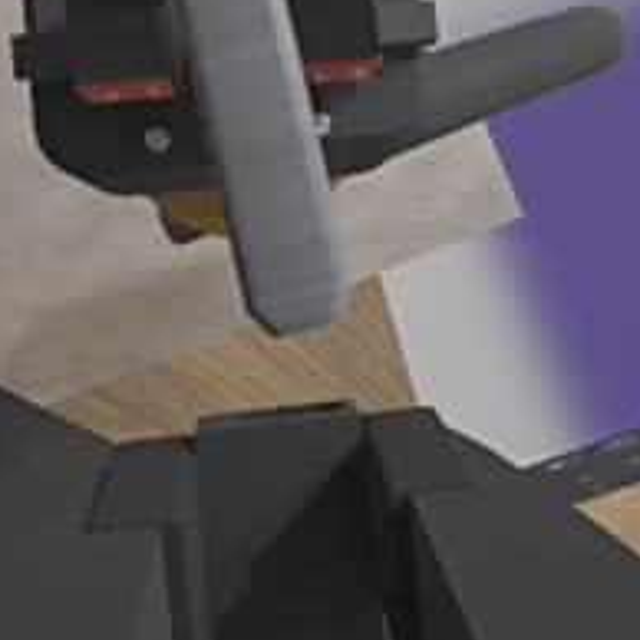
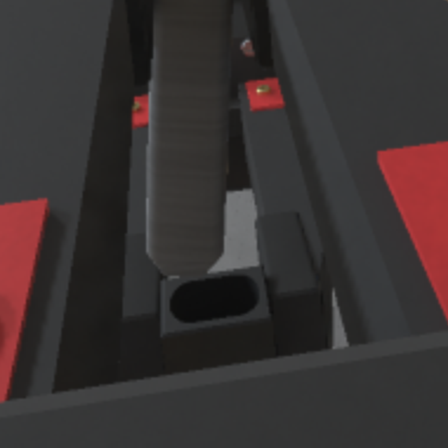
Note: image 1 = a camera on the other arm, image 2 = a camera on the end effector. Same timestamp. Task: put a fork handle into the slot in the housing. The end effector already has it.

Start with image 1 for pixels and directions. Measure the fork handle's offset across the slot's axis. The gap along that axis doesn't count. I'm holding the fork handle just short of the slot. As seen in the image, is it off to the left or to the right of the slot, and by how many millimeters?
To the right, 4.6 mm

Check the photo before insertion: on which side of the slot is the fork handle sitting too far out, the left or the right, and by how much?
The right, 4.6 mm

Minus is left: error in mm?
4.6 mm

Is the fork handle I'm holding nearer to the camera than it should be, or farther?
It's farther than it should be.

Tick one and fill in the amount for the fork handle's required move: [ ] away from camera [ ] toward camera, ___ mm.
Toward camera, 2.5 mm

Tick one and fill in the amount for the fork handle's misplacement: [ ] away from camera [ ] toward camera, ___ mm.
Away from camera, 2.5 mm

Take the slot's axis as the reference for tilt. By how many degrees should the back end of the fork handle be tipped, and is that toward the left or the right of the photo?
7.2°, toward the right.

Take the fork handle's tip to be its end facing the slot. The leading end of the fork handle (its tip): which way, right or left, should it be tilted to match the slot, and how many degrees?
Left, 7.2°

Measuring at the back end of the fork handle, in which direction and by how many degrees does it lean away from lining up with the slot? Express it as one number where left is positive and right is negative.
+7.2°
